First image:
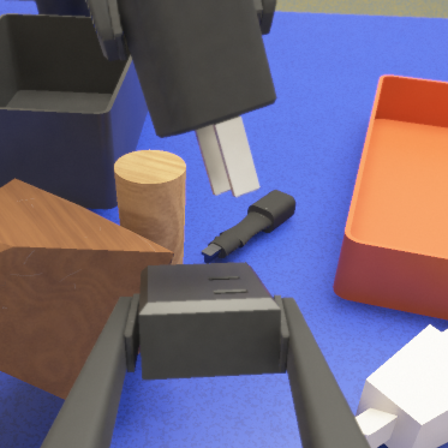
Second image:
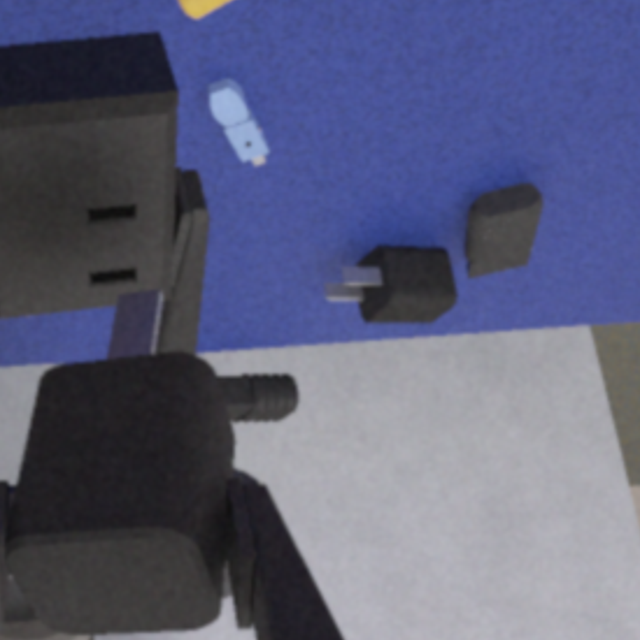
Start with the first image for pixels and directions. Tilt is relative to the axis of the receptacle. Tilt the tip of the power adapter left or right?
Left
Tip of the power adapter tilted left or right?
Right
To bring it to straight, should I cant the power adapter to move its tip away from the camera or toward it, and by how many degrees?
Tip toward the camera, 2°
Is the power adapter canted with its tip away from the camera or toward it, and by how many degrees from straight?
Tip away from the camera, 2°
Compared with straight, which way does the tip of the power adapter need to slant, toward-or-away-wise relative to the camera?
Toward the camera
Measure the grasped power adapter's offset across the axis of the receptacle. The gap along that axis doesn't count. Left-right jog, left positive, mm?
2.1 mm
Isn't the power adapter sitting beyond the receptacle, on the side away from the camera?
Yes
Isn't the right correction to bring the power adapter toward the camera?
Yes
